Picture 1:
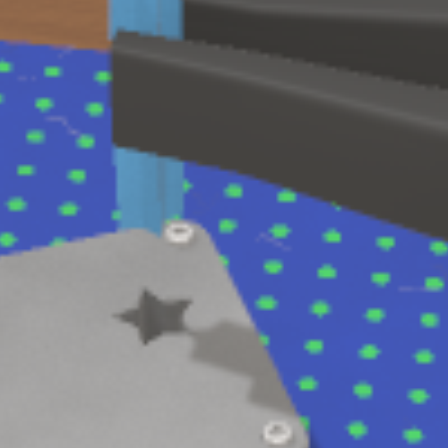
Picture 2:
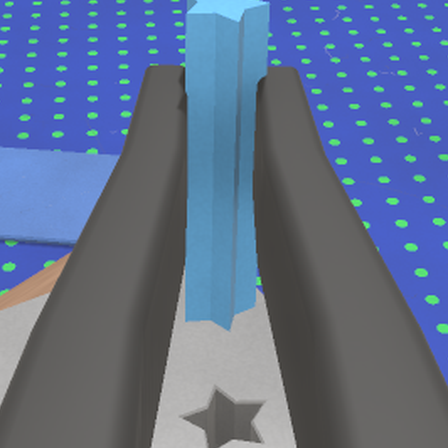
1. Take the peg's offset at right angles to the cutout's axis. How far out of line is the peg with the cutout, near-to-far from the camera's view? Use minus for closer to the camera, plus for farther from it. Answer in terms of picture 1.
-2 mm

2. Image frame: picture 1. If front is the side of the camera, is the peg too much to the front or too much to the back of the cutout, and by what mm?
Too much to the front, 2 mm.

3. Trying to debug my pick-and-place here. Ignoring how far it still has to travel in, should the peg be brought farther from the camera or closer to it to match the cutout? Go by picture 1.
Farther

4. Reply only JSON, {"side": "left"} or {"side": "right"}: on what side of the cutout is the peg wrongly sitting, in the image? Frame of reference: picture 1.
{"side": "left"}

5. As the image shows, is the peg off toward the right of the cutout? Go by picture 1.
No
